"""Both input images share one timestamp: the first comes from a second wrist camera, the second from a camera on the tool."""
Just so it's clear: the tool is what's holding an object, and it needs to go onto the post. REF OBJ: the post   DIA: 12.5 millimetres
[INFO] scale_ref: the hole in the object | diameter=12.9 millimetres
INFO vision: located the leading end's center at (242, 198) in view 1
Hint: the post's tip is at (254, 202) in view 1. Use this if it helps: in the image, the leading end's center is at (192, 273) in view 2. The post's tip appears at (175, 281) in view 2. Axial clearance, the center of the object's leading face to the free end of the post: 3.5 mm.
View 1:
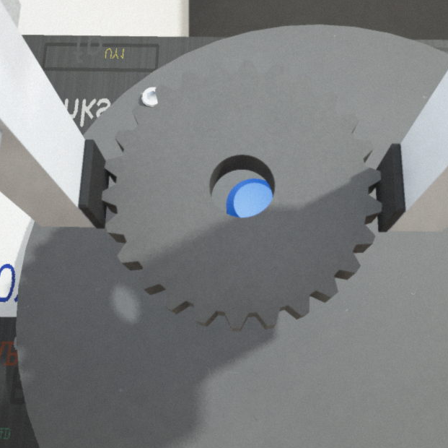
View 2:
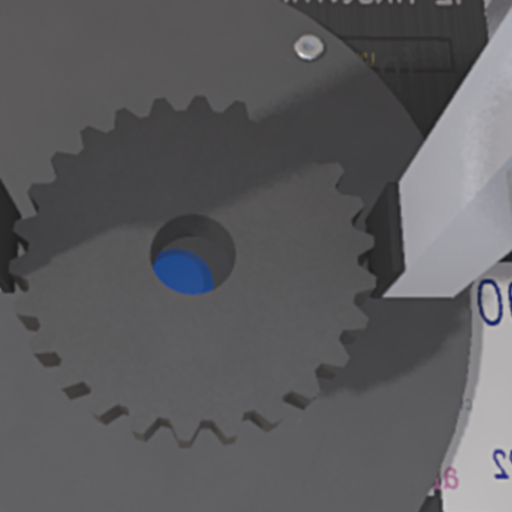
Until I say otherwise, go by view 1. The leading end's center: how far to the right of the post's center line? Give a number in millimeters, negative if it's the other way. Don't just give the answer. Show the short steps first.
Leading end at (242, 198), post at (254, 202)
Gap along the axis ≈ 3.5 mm
Pushed straight on, it lands at (241, 203)
Its miss has a component of 12.8 px to the left
Scale that way ≈ 4.64 px/mm
Offset = 12.8 / 4.64 = 2.8 mm
=> -2.8
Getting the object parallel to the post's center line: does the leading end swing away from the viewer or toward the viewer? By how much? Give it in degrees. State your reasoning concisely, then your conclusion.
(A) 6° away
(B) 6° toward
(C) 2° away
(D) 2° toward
Leading end at (242, 198)
10 mm back along its center line: (242, 183)
If it were straight, that would be at (242, 181)
The difference has a component of 1.9 px toward the viewer
At about 4.87 px/mm, that's 1.9 / 4.87 = 0.4 mm
Its rear end leans asin(0.4 / 10) = 2° that way, so its leading end points away from the viewer
=> D
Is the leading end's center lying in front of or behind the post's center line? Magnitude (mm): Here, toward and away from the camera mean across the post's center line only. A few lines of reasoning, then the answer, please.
View 1: leading end at (242, 198), post at (254, 202)
View 2: leading end at (192, 273), post at (175, 281)
Let g be the gap along the axis, d the offset away from view 1's camera, and s the offset to the right in view 1
s ≈ -2.8 mm
In view 1 it looks 0.7 mm out along the axis: 0.32 g + 0.95 d + 0.03 s = 0.7
In view 2 it looks 1.1 mm out along the axis: 0.29 g - 0.95 d + 0.11 s = 1.1
Solving: g = 3.6 mm, d = -0.4 mm
=> 0.4 mm in front
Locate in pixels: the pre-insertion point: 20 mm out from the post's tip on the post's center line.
(257, 167)
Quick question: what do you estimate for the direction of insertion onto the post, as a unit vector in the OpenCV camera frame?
[0.00, 0.30, 0.95]
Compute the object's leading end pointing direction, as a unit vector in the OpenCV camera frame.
[0.00, 0.26, 0.96]
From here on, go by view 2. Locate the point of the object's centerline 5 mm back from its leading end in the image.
(192, 262)
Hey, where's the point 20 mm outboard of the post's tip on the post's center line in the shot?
(173, 239)
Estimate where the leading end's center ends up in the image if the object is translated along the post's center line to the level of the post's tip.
(192, 280)
